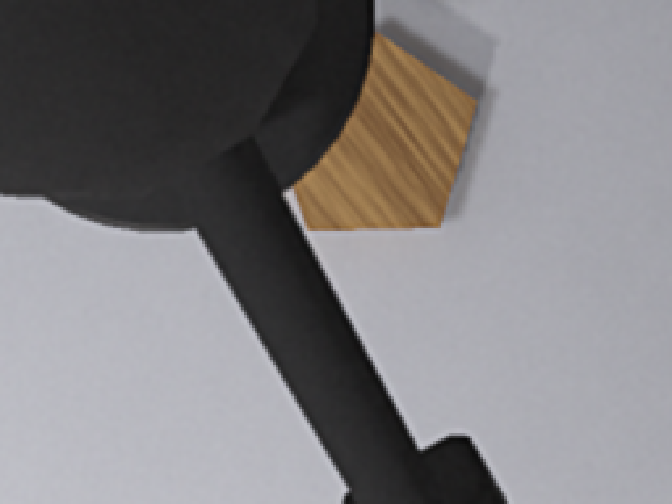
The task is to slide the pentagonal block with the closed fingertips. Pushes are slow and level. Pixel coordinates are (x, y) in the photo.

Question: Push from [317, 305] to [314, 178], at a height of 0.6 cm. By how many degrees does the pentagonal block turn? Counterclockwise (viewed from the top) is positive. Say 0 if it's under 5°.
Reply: -21

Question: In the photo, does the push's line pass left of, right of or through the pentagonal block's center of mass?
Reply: Left of it

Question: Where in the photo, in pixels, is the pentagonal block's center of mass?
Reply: [371, 138]
